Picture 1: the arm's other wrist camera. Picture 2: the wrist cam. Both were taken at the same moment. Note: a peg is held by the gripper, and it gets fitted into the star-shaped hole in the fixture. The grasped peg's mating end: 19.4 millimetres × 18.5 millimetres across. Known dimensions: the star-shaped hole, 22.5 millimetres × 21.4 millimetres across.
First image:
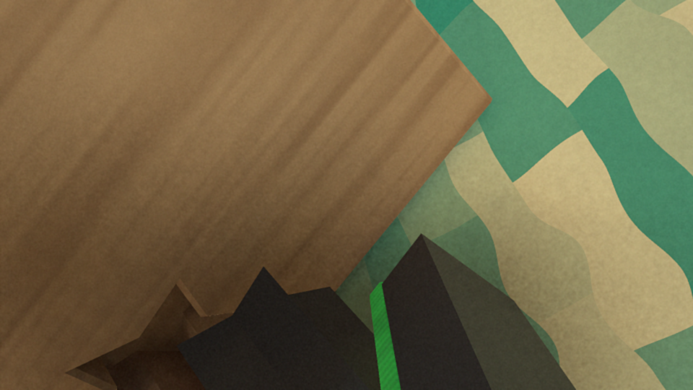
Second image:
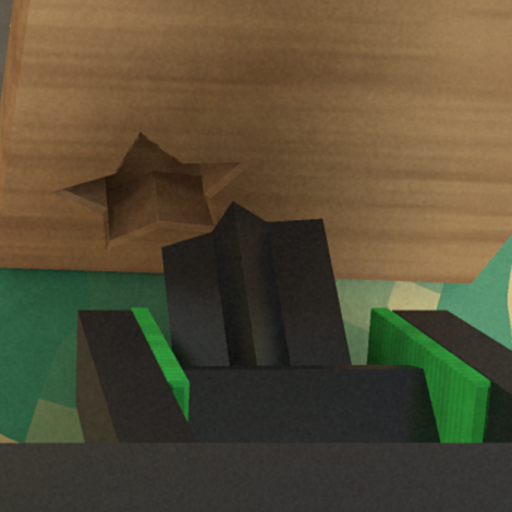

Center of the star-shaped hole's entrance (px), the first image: (170, 362)
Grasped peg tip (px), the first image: (255, 334)
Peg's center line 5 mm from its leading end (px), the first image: (279, 364)
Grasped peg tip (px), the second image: (243, 246)
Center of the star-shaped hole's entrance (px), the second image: (153, 196)
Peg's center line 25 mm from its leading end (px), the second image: (271, 432)
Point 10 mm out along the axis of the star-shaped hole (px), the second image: (160, 262)
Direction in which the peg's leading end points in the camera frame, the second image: [-0.01, -0.85, 0.53]
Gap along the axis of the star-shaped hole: 7.2 mm
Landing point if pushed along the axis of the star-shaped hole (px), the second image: (236, 199)
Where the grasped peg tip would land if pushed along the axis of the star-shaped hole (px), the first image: (224, 294)

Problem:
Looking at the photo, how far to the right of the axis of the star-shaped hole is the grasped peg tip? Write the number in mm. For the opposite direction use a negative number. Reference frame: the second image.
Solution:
10.2

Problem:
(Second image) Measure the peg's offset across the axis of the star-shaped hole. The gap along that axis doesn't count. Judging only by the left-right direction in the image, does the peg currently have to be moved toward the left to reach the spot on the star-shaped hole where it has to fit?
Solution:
Yes

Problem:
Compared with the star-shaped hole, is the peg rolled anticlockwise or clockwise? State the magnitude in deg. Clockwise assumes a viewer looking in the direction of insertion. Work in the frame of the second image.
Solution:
Anticlockwise, 4 degrees

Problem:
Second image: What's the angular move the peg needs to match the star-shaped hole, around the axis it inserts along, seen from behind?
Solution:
4 degrees clockwise

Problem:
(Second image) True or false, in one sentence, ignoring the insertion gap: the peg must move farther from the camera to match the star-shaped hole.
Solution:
False, it must not move farther from the camera.

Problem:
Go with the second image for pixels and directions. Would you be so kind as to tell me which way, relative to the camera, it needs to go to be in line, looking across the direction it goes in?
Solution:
Toward the camera
